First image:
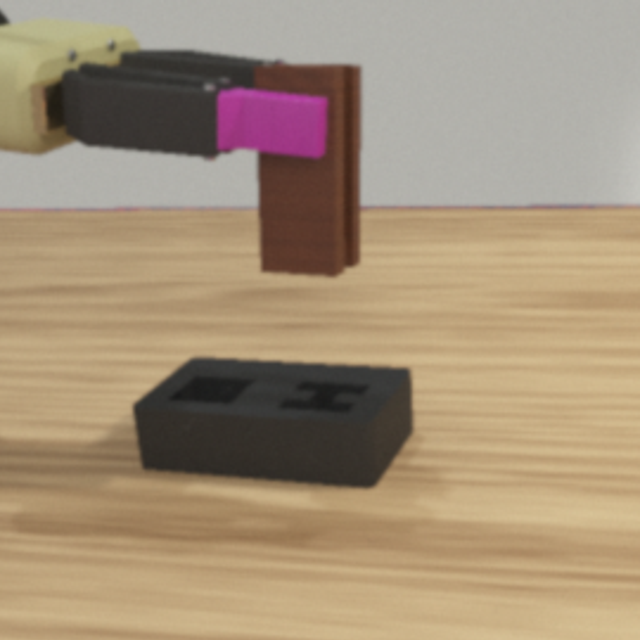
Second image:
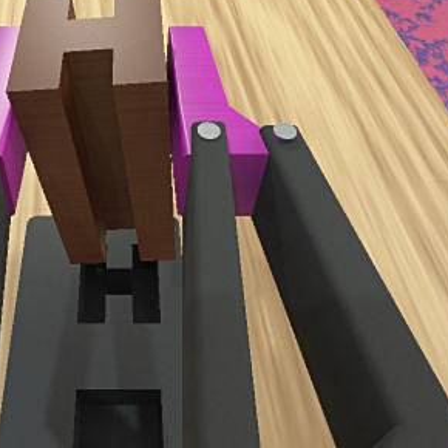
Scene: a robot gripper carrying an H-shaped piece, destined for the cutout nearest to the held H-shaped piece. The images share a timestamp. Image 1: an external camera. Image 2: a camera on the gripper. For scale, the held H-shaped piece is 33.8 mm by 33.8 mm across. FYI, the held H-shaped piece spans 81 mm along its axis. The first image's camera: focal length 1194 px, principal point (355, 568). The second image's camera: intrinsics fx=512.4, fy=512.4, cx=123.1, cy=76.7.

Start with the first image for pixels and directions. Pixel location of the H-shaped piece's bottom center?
(311, 267)

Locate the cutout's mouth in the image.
(324, 396)

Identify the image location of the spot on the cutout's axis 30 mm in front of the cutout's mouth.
(319, 333)

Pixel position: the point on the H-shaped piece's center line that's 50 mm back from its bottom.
(309, 145)

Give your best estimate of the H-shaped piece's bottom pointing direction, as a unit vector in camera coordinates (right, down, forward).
[0.00, 0.91, 0.42]

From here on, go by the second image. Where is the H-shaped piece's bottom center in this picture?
(123, 214)

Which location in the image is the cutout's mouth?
(119, 281)

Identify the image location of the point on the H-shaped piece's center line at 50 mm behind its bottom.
(105, 119)

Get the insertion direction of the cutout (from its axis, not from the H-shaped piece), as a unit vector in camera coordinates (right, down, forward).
[0.00, 0.68, 0.73]

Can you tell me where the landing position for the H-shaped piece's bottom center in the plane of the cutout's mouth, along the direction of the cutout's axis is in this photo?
(123, 282)

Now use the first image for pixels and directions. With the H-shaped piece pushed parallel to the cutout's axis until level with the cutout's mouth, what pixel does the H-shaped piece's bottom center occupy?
(321, 397)

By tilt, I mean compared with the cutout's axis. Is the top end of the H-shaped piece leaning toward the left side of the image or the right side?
Right side

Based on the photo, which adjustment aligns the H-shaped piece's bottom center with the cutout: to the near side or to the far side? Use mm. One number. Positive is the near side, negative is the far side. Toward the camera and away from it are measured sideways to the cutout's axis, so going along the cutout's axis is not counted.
-1

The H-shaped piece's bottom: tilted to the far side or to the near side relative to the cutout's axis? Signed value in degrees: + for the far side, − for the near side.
-4

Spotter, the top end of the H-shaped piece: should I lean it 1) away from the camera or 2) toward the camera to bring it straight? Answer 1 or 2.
2
